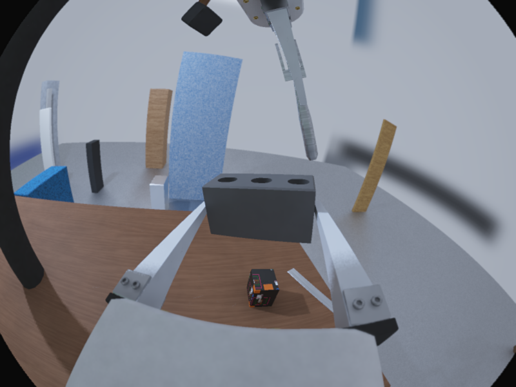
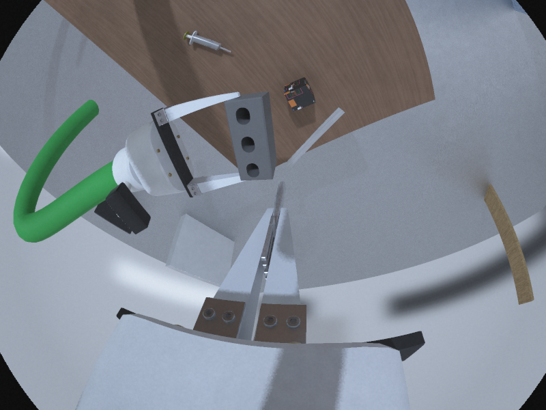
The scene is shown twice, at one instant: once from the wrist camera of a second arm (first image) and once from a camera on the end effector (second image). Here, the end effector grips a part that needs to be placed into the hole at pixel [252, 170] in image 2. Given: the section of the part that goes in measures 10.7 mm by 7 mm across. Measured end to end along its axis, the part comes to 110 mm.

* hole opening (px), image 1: (298, 181)
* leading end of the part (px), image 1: (312, 159)
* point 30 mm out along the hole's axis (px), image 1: (298, 141)
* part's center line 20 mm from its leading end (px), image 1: (308, 137)
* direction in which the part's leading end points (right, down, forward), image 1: [0.22, 0.92, 0.33]
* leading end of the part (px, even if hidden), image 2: (282, 184)
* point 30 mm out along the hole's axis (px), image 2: (246, 187)
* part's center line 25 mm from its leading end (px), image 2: (280, 195)
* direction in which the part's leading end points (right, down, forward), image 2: [0.10, -0.48, 0.87]
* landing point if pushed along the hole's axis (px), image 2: (283, 178)
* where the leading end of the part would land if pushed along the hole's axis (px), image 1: (312, 171)

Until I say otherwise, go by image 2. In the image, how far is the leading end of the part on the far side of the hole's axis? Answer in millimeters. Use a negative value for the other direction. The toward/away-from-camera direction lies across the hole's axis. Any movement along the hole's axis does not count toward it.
1

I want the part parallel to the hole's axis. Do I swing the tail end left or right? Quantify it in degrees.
3 degrees right

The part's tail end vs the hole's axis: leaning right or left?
left

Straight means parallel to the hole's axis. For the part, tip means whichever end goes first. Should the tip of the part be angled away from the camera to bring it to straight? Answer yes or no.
no

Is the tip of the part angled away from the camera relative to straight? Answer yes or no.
yes

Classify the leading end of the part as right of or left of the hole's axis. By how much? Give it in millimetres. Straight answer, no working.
32 mm right

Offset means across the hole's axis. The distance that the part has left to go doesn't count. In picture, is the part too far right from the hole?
Yes

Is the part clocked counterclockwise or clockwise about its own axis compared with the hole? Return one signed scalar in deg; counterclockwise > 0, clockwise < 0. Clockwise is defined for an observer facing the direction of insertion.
0

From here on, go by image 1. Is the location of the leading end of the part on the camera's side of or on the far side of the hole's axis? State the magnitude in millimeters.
30 mm to the far side

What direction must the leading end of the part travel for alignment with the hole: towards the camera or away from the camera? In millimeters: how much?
30 mm towards
